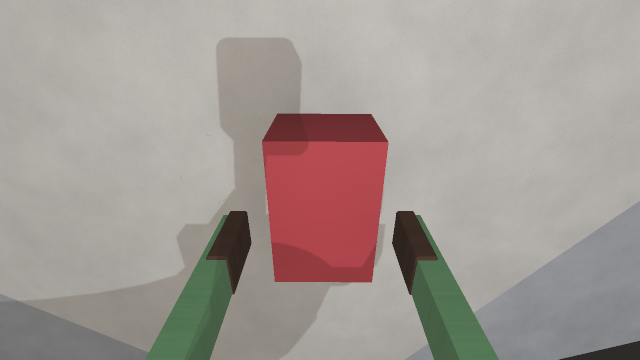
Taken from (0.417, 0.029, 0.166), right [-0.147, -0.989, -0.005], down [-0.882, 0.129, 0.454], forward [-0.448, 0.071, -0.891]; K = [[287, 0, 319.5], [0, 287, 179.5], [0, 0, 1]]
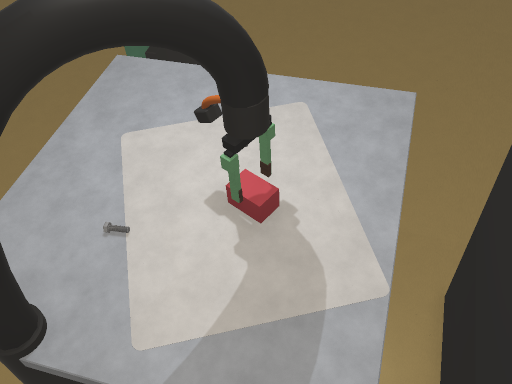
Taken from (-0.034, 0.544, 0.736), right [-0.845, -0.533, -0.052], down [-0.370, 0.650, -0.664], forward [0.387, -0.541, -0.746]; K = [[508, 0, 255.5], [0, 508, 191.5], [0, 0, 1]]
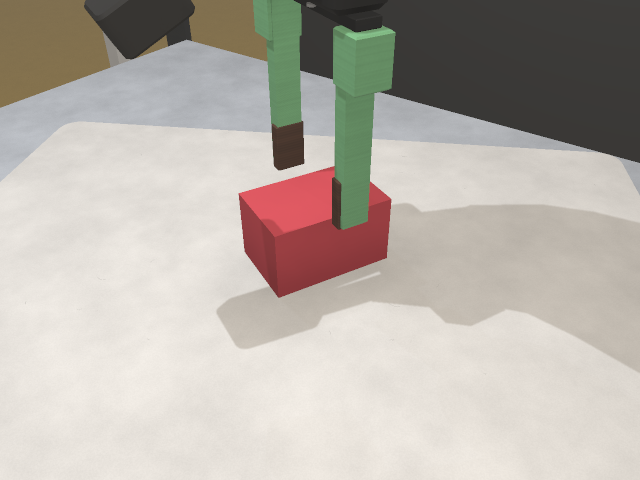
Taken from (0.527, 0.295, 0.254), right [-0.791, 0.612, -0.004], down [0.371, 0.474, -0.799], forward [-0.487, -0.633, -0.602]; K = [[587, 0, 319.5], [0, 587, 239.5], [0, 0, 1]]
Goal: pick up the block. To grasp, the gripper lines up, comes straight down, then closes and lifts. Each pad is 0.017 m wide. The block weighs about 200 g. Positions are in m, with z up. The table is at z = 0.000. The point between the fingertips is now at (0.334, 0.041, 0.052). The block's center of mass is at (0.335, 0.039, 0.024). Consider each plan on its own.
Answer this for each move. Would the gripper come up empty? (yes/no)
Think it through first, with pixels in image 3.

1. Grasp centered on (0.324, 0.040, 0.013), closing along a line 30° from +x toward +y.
Open fingertips: (307, 264) and (346, 208)
Their height above the table: 0.013 m
Way in: a finger hits the block at (292, 217).
Answer: yes

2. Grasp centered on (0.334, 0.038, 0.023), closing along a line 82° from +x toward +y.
Open fingertips: (290, 202) and (341, 254)
Their height above the table: 0.023 m
Way in: clear.
The fingers overlap it by 0.026 m from their tips.
Width at the pads: 0.054 m
Once gripped, the pads press on it head-on.
Weight: about 200 g
Center of mass: (314, 226), 0.001 m horizontally from the middle of where it's gripped
The pads can hold that.
Answer: no

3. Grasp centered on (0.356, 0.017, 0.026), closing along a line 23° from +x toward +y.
Open fingertips: (240, 248) and (297, 196)
Their height above the table: 0.026 m
Way in: clear.
The fingers overlap it by 0.023 m from their tips.
They meet a corner or a slope.
That's too steep for friction to hold.
Answer: yes

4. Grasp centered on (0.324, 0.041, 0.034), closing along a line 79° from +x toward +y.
Open fingertips: (306, 185) and (355, 238)
Their height above the table: 0.034 m
Way in: clear.
The fingers overlap it by 0.015 m from their tips.
Width at the pads: 0.054 m
Once gripped, the pads press on it head-on.
Weight: about 200 g
Center of mass: (314, 226), 0.011 m horizontally from the middle of where it's gripped
The pads can hold that.
Answer: no

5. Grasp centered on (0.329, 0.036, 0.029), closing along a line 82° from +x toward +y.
Open fingertips: (294, 190) and (346, 242)
Their height above the table: 0.029 m
Way in: clear.
The fingers overlap it by 0.019 m from their tips.
Width at the pads: 0.054 m
Once gripped, the pads press on it head-on.
Weight: about 200 g
Center of mass: (314, 226), 0.006 m horizontally from the middle of where it's gripped
The pads can hold that.
Answer: no

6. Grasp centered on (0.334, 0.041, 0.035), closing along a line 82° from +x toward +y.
Open fingertips: (292, 188) and (344, 241)
Their height above the table: 0.035 m
Way in: clear.
The fingers overlap it by 0.013 m from their tips.
Width at the pads: 0.054 m
Once gripped, the pads press on it head-on.
Weight: about 200 g
Center of mass: (314, 226), 0.001 m horizontally from the middle of where it's gripped
The pads can hold that.
Answer: no
